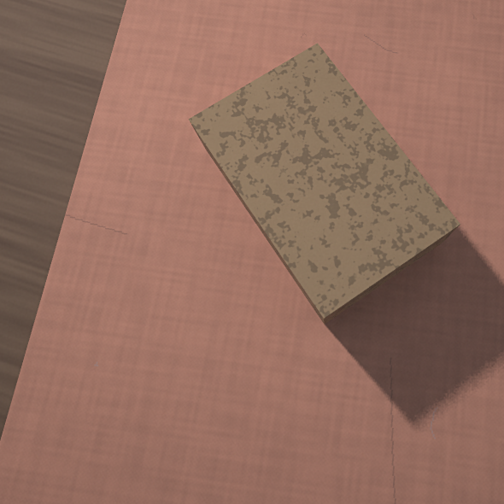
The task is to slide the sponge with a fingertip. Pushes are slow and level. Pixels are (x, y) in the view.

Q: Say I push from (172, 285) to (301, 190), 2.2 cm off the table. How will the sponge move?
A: It slides along with almost no turn.
